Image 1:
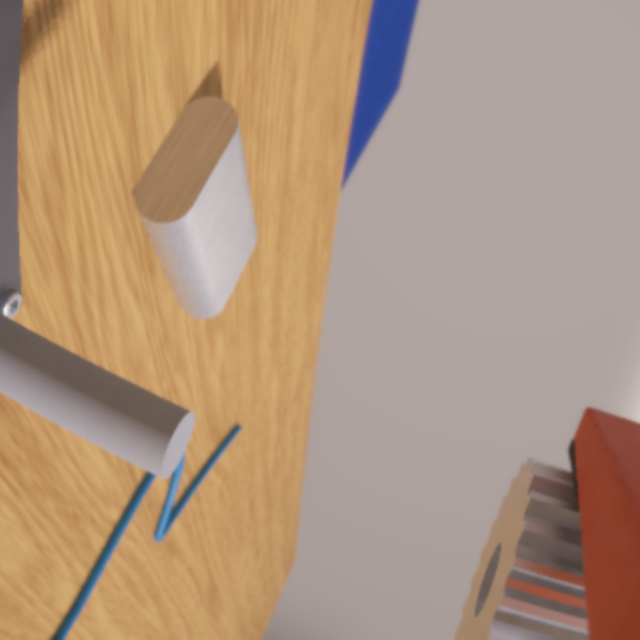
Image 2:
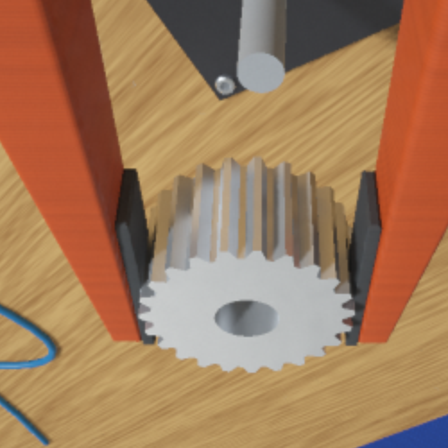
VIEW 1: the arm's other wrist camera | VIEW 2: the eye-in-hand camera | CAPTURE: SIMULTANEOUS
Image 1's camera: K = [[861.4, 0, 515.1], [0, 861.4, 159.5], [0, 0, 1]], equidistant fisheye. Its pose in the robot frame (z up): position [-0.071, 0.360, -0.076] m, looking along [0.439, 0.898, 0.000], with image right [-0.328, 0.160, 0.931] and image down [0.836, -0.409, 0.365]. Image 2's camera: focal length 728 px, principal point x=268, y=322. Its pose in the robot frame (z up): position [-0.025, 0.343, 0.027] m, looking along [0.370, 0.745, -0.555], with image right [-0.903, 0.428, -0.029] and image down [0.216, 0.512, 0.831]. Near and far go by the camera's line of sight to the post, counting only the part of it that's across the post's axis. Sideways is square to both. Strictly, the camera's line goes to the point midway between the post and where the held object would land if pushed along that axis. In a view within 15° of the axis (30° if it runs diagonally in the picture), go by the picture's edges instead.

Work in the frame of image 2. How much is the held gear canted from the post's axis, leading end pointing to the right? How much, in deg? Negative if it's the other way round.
-2

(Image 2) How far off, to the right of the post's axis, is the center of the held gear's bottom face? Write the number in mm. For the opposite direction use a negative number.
-0.6

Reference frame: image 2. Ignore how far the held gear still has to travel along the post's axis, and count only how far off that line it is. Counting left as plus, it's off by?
0.6 mm

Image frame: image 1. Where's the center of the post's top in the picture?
x=178, y=445

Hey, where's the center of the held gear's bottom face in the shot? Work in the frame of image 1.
x=487, y=579

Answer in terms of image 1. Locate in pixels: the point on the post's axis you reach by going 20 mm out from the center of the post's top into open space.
x=313, y=505

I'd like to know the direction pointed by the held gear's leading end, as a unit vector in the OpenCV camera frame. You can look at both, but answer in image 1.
[-0.94, -0.34, 0.00]

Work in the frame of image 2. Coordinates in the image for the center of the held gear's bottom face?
x=248, y=229

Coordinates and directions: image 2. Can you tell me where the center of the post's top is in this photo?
x=260, y=73

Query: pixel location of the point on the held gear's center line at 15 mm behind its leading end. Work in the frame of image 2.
x=247, y=298

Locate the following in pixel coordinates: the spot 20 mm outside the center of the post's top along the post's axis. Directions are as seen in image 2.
x=257, y=137

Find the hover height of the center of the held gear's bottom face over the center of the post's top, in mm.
45.0 mm

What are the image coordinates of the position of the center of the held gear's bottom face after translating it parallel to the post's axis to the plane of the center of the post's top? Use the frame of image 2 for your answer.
x=258, y=69

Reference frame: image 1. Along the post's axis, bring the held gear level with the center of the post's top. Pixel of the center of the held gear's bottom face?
x=174, y=451
